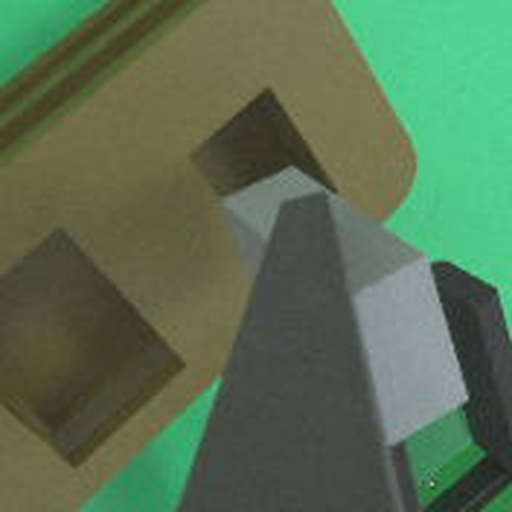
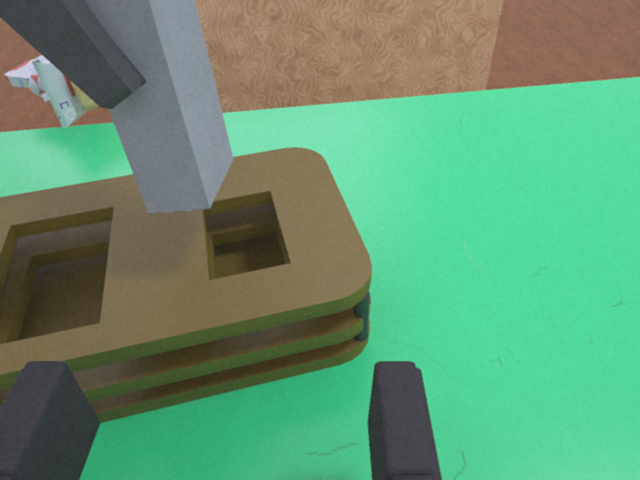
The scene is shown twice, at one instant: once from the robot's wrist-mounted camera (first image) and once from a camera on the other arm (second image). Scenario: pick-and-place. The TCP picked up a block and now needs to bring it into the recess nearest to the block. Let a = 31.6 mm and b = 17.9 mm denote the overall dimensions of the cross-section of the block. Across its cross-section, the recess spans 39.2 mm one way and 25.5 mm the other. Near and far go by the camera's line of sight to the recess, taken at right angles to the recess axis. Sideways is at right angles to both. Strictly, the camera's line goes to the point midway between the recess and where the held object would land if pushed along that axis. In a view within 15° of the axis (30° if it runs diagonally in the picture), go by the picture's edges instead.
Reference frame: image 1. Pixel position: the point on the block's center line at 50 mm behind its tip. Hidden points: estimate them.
(382, 333)
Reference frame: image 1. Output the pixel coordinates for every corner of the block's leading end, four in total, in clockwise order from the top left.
(220, 199), (291, 165), (331, 283), (263, 318)
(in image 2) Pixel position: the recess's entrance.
(242, 231)
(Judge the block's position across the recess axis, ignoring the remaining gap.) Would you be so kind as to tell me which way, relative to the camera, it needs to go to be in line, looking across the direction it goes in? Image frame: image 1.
Away from the camera
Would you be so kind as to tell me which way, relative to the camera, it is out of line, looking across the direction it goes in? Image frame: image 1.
Toward the camera
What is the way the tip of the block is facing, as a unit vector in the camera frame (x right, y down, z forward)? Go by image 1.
[-0.43, -0.20, 0.88]
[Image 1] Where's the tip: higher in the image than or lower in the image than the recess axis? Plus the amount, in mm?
Lower, 11.0 mm
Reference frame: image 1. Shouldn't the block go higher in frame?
Yes
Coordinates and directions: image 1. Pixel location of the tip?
(277, 243)
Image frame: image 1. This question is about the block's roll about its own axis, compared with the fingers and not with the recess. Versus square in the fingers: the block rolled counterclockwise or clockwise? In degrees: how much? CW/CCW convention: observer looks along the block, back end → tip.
0°
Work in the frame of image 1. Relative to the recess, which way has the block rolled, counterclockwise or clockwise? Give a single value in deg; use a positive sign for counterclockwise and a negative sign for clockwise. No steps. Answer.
-16
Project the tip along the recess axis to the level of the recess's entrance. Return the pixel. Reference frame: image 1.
(233, 205)
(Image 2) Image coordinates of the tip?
(194, 184)
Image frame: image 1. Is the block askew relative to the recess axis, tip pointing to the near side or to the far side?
Far side
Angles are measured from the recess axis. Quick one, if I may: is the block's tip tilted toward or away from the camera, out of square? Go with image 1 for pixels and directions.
Away
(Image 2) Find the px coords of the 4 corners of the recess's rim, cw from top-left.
(201, 203), (270, 190), (290, 263), (209, 280)
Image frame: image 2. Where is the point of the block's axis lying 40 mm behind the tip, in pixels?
(152, 47)
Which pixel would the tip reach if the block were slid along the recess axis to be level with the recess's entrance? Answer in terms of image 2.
(209, 237)
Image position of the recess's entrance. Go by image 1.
(267, 175)
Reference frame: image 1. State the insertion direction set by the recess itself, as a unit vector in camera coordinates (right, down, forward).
[-0.53, -0.30, 0.79]
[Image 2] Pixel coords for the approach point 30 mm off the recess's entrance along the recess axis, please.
(226, 155)
